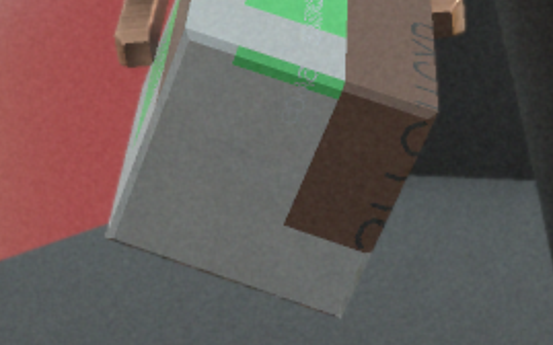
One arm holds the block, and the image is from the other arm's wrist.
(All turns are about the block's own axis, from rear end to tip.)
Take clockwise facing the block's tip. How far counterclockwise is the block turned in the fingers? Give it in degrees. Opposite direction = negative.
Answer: -27
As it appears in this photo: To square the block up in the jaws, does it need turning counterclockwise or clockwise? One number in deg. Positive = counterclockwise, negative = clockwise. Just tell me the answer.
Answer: 27
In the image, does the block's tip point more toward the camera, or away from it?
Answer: toward
